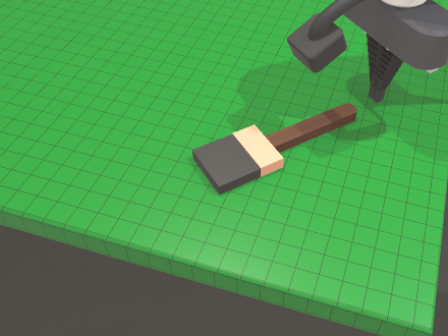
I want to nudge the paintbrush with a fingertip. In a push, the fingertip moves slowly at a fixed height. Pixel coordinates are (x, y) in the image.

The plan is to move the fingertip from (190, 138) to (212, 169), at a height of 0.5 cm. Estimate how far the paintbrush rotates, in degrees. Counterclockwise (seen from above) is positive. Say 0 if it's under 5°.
18
